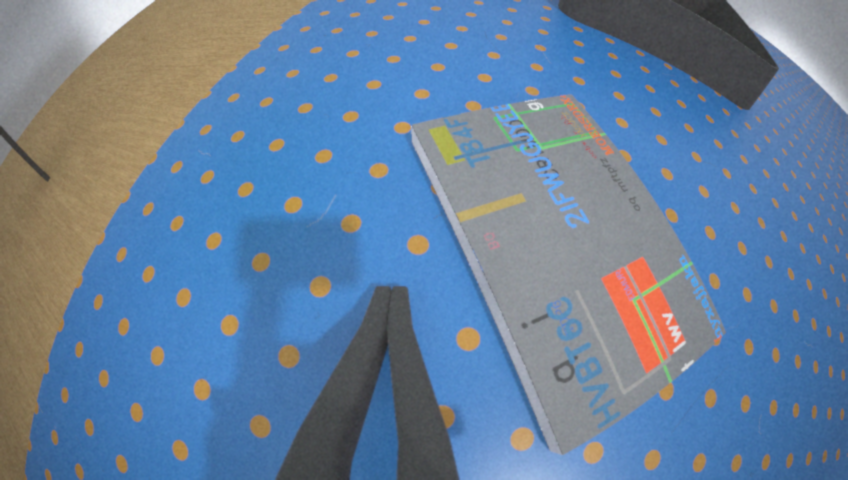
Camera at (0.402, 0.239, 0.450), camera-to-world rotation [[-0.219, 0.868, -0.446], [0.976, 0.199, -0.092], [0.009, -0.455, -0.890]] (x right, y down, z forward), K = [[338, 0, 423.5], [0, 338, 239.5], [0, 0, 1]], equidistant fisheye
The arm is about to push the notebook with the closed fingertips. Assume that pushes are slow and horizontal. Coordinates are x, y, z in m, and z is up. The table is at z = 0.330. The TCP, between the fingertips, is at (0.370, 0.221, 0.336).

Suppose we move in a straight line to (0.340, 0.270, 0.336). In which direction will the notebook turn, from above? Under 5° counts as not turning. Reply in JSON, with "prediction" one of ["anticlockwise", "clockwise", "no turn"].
{"prediction": "no turn"}

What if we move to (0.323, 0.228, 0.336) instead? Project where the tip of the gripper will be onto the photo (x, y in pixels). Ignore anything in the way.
(438, 193)

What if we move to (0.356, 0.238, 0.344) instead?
(448, 264)
